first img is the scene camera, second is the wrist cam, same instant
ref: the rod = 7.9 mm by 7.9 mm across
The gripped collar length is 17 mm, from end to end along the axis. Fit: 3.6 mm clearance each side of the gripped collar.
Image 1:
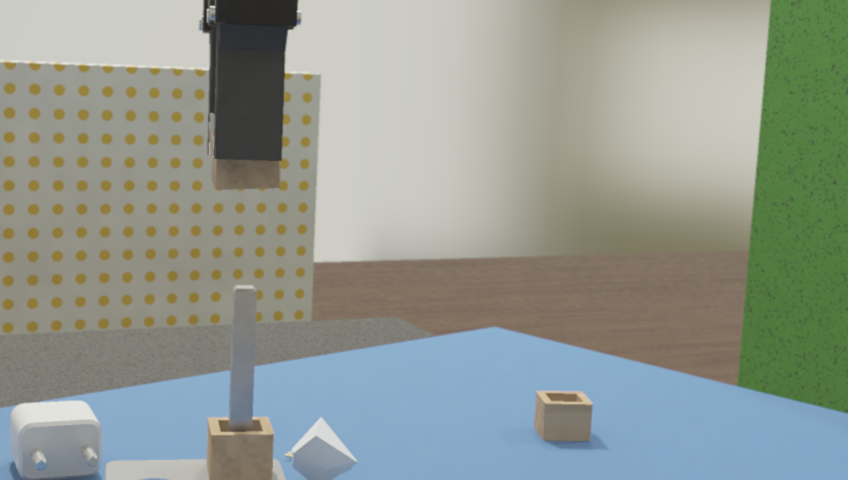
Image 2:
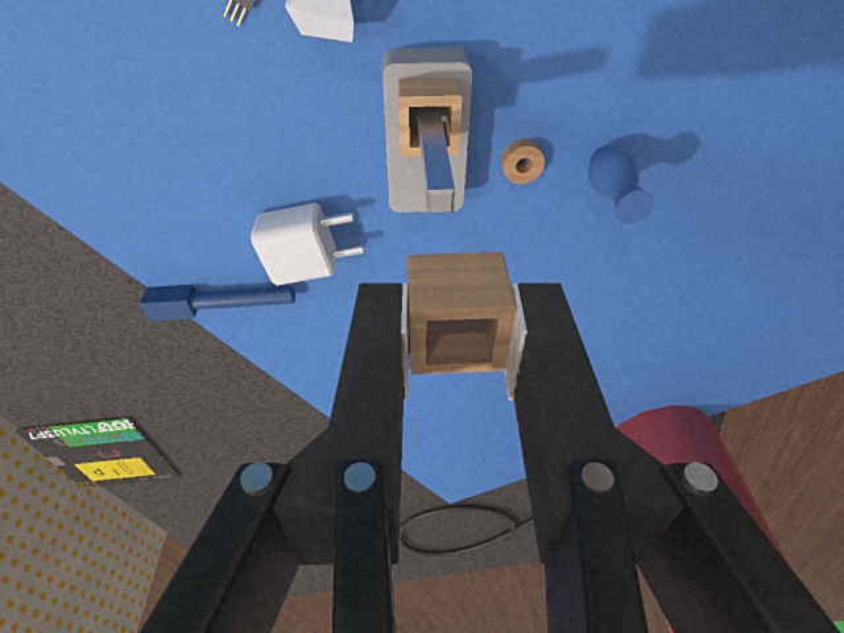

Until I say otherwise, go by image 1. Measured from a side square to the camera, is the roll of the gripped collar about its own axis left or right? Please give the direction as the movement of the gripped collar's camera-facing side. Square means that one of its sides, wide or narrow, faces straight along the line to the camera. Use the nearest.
right
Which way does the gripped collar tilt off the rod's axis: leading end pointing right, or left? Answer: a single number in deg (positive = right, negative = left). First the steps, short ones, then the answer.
Leading end at (245, 185)
10 mm back along its center line: (245, 156)
If it were straight, that would be at (246, 156)
The difference has a component of 1.5 px left
At about 2.88 px/mm, that's 1.5 / 2.88 = 0.5 mm
Its tail end leans asin(0.5 / 10) = 3° that way, so its leading end points right
Answer: 3
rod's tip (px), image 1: (244, 286)
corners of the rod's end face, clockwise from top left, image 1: (236, 285), (252, 285), (253, 288), (237, 288)
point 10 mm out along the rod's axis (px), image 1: (245, 259)
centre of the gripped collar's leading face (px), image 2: (453, 287)
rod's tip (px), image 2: (441, 203)
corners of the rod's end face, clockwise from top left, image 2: (431, 194), (451, 194), (450, 211), (431, 212)
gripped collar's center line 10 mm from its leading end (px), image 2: (457, 317)
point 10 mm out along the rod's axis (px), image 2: (444, 222)
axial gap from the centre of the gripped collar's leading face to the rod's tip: 36.3 mm
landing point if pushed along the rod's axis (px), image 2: (441, 205)
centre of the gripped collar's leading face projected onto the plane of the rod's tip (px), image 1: (242, 286)
